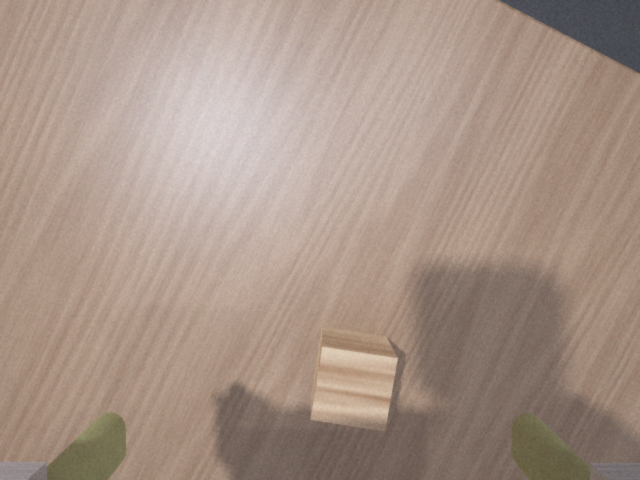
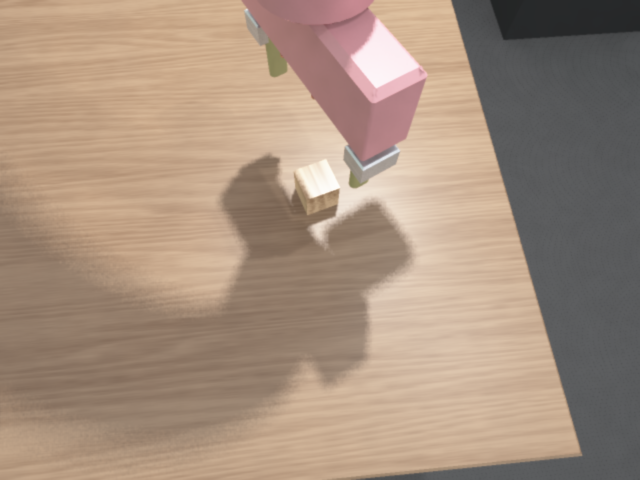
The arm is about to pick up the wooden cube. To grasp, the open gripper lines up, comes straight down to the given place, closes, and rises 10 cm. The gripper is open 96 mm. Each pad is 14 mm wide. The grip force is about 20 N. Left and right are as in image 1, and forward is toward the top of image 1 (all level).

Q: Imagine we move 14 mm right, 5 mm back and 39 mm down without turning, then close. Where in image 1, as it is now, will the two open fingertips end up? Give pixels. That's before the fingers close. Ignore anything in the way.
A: [218, 391] and [499, 391]

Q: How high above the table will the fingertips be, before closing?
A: 35 mm

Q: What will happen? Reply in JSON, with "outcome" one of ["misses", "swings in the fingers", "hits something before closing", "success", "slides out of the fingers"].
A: {"outcome": "misses"}

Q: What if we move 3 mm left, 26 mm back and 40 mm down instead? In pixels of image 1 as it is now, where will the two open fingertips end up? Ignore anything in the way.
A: [170, 447] and [447, 448]

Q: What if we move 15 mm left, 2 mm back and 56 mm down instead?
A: [152, 363] and [405, 364]

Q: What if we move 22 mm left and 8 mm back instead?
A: [43, 464] and [421, 465]
